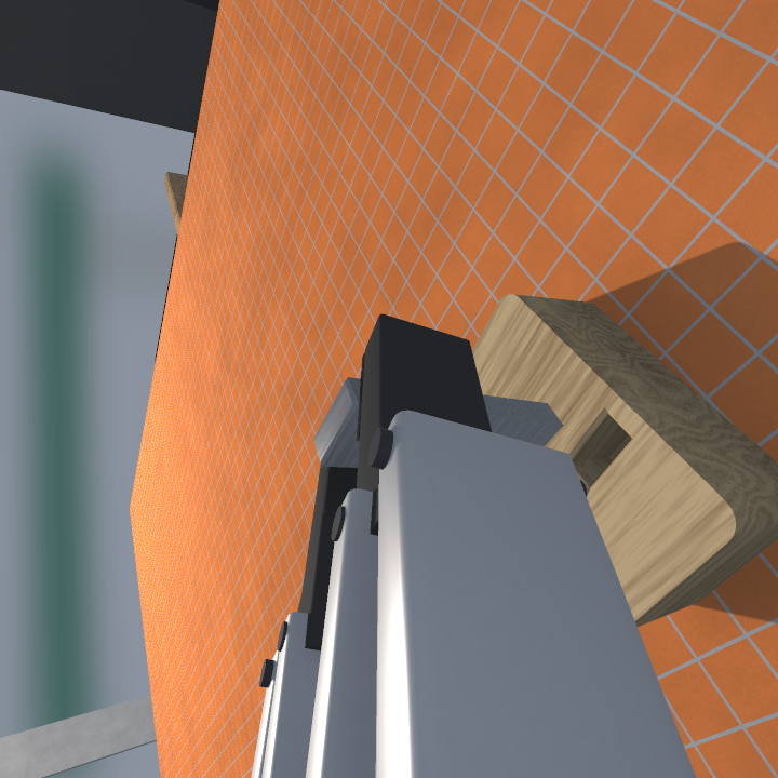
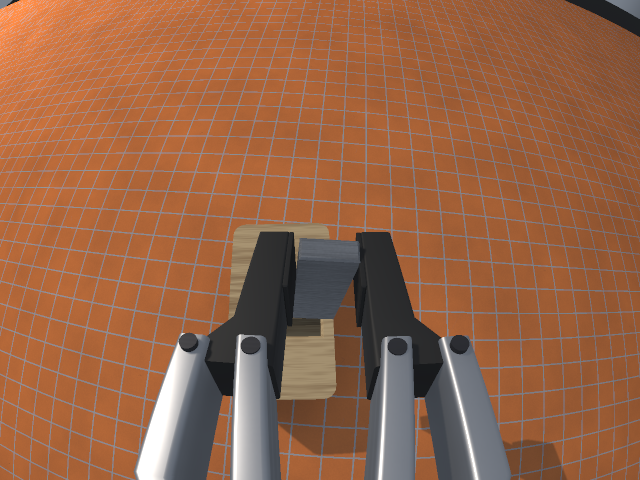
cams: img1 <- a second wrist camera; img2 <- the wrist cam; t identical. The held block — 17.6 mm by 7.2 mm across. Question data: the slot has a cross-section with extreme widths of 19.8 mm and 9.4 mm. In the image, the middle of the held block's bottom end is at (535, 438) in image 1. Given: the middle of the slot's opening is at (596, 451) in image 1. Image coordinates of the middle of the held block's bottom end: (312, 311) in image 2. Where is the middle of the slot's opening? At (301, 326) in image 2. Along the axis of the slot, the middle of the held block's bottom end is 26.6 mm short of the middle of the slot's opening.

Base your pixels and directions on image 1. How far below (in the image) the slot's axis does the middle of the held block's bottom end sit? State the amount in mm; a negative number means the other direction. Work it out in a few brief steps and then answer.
Tip at (535, 438), slot at (596, 451)
Gap along the axis ≈ 26.6 mm
Pushed straight in, it lands at (604, 432)
Its miss has a component of 18.2 px up in the image
Scale that way ≈ 3.72 px/mm
Offset = 18.2 / 3.72 = 4.9 mm
So: -4.9

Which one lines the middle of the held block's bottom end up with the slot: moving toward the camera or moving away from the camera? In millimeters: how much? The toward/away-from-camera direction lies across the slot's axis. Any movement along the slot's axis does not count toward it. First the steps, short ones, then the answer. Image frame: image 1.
Tip at (535, 438), slot at (596, 451)
Gap along the axis ≈ 26.6 mm
Pushed straight in, it lands at (604, 432)
Its miss has a component of 11.0 px toward the camera
Scale that way ≈ 3.14 px/mm
Offset = 11.0 / 3.14 = 3.5 mm
So: Away, 3.5 mm

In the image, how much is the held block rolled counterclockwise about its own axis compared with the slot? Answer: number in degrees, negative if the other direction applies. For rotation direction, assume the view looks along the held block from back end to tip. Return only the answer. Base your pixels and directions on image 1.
-3

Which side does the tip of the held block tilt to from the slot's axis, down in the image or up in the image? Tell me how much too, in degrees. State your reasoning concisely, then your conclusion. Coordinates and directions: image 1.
Tip at (535, 438)
50 mm back along its center line: (358, 424)
If it were straight, that would be at (357, 455)
The difference has a component of 30.1 px up in the image
At about 5.1 px/mm, that's 30.1 / 5.1 = 5.9 mm
Its back end leans asin(5.9 / 50) = 7° that way, so its tip points down in the image
So: Down, 7 deg
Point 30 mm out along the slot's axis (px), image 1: (518, 461)
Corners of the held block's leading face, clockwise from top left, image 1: (549, 407), (562, 425), (522, 469), (511, 451)
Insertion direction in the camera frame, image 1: [0.85, -0.01, 0.53]
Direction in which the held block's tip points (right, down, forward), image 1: [0.85, 0.11, 0.52]
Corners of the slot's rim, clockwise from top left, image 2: (281, 318), (320, 317), (321, 335), (281, 336)
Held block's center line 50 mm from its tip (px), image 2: (327, 258)
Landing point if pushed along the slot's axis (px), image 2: (312, 323)
